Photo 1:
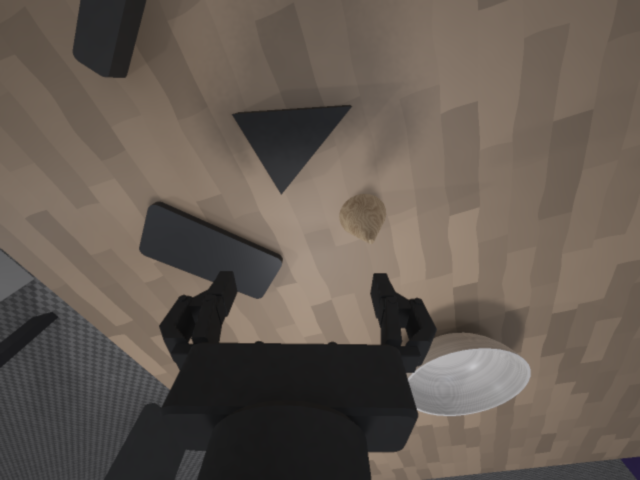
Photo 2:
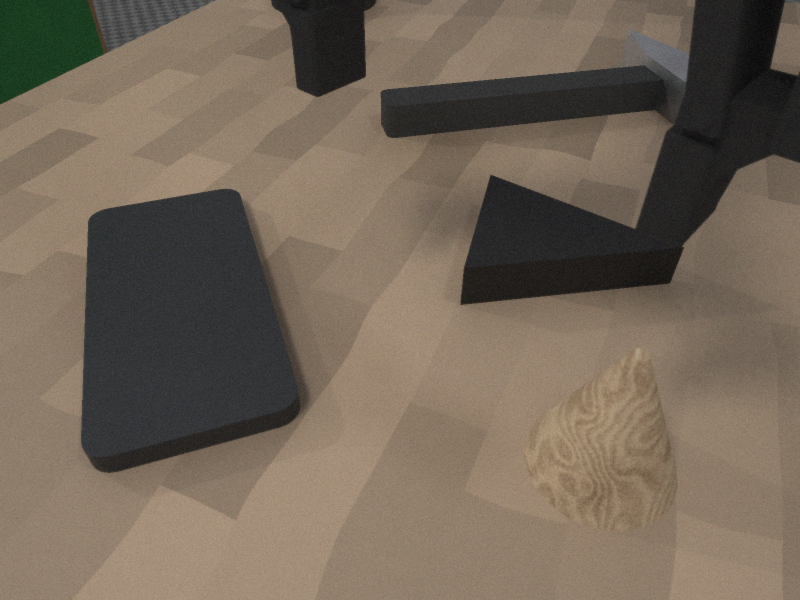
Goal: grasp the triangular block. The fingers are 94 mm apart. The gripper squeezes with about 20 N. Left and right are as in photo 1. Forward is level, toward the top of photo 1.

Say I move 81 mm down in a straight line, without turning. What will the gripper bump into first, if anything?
The wooden cone
